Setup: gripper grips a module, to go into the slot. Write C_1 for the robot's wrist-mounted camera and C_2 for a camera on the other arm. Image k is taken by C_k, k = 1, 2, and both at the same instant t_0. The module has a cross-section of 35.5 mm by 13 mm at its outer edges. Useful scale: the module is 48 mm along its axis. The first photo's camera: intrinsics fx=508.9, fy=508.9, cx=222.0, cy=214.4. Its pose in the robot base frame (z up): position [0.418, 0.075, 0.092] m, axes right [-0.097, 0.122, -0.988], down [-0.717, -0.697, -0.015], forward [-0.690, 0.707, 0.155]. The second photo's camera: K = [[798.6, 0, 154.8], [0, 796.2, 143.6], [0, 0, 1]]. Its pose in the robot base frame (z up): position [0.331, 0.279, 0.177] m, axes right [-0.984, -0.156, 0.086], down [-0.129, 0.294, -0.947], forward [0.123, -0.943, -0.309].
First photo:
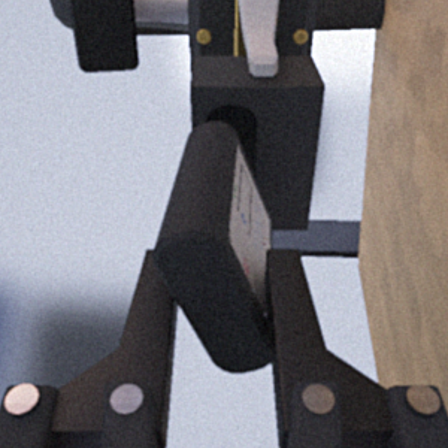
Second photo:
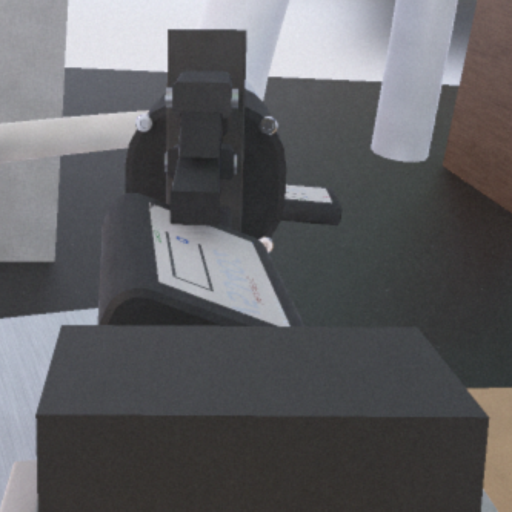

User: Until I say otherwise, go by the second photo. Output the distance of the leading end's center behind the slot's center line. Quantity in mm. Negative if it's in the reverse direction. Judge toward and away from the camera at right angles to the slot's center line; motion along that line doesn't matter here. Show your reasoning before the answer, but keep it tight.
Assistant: The second photo: leading end at (213, 358), slot at (237, 401)
The first photo: leading end at (231, 182), slot at (230, 165)
Let g be the gap along the axis, d the offset away from the second photo's camera, and s the offset to the right in the second photo
s ≈ -2.2 mm
In the second photo it looks 6.6 mm out along the axis: 0.48 g - 0.88 d - 0.02 s = 6.6
In the first photo it looks 4.4 mm out along the axis: 0.5 g + 0.19 d + 0.84 s = 4.4
Solving: g = 12.7 mm, d = -0.5 mm
Final answer: -0.5
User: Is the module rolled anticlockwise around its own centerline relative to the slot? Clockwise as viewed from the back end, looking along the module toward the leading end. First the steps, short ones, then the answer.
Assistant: Across its leading end, its midline runs from (109, 321) to (313, 394)
Matched to the slot, that would run from (100, 360) to (324, 356)
So it's rolled about 22° anticlockwise
Final answer: Yes
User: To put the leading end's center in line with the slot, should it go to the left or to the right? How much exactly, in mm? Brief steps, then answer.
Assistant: Leading end at (213, 358), slot at (237, 401)
Gap along the axis ≈ 12.6 mm
Pushed straight in, it lands at (220, 400)
Its miss has a component of 16.5 px to the left
Scale that way ≈ 7.47 px/mm
Offset = 16.5 / 7.47 = 2.2 mm
Final answer: Right, 2.2 mm
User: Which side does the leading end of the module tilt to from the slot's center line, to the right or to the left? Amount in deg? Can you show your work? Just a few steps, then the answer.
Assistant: Leading end at (213, 358)
30 mm back along its center line: (194, 277)
If it were straight, that would be at (201, 287)
The difference has a component of 5.2 px to the left
At about 5.37 px/mm, that's 5.2 / 5.37 = 1.0 mm
Its back end leans asin(1.0 / 30) = 2° that way, so its leading end points to the right
Final answer: Right, 2°
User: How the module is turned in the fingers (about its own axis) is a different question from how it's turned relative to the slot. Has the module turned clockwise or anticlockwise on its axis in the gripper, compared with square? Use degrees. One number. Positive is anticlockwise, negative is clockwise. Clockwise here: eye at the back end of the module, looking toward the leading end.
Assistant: 22
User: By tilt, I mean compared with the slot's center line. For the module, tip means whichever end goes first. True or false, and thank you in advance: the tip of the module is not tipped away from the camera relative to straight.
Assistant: False
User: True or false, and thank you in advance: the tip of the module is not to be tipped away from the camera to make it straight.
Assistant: True
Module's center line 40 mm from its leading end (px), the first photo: (220, 283)
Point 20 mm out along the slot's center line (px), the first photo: (231, 205)
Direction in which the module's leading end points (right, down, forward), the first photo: [0.07, -0.54, 0.84]
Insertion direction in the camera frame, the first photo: [0.00, -0.58, 0.81]
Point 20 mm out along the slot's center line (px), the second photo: (224, 339)
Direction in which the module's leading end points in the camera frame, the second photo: [0.05, 0.24, -0.97]
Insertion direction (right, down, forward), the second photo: [0.00, 0.18, -0.98]
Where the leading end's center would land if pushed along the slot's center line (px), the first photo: (230, 158)
